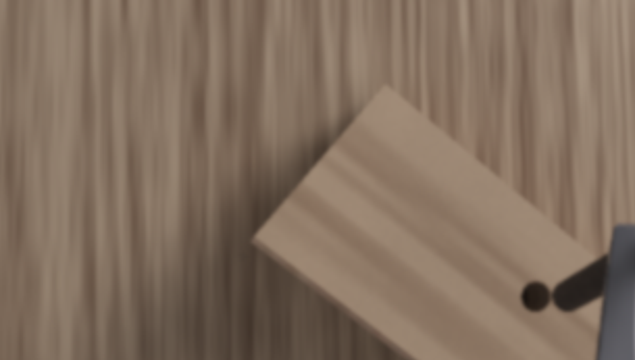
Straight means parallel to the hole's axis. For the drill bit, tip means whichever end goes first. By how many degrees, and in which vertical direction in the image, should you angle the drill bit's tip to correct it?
9.7° up
